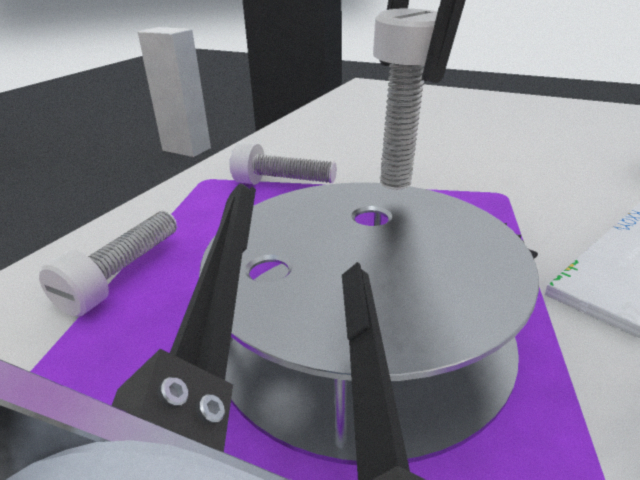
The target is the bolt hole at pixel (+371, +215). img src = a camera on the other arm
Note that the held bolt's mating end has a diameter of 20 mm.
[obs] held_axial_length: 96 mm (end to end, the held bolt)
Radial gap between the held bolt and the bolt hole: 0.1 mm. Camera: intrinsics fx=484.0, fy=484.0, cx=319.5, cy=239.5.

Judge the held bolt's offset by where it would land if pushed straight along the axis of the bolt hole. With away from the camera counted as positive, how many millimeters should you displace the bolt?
-23 mm
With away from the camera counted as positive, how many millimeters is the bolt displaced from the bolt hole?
23 mm
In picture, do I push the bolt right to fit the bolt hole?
No
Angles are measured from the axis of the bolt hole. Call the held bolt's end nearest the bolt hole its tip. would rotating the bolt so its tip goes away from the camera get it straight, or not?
no
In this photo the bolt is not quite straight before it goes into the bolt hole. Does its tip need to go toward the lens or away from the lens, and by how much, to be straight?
Toward the lens, 3°
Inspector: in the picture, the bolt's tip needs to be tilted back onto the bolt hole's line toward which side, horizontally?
Right
